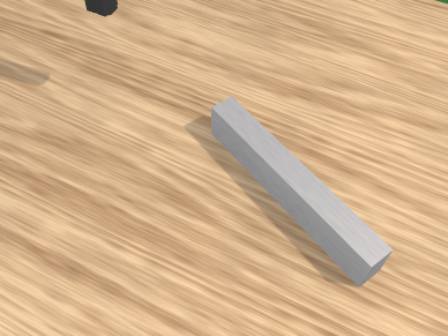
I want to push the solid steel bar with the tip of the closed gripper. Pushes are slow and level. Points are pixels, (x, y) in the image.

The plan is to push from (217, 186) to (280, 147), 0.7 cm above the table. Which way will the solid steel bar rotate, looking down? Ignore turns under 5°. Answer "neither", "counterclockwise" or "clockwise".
clockwise

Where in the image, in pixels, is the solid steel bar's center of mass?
(290, 183)

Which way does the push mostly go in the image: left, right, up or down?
right
